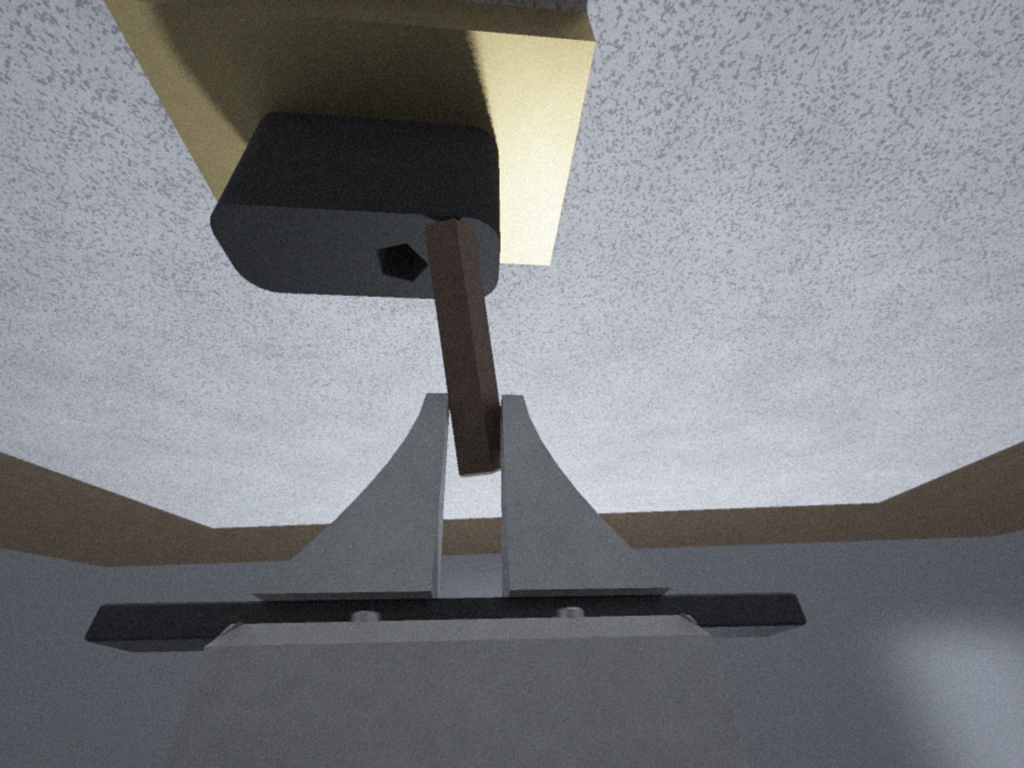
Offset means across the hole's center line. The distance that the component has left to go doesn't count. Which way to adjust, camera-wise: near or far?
Far.
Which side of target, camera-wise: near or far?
Near.
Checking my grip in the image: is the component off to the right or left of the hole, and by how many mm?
Right, 12.3 mm
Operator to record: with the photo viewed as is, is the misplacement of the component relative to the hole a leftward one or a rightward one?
Rightward
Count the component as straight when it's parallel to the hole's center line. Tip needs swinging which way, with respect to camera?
Away from the camera.
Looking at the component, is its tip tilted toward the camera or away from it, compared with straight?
toward
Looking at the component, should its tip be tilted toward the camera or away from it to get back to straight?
away
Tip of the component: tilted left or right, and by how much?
Left by 14°
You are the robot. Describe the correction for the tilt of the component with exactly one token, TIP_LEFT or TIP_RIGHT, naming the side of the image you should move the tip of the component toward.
TIP_RIGHT
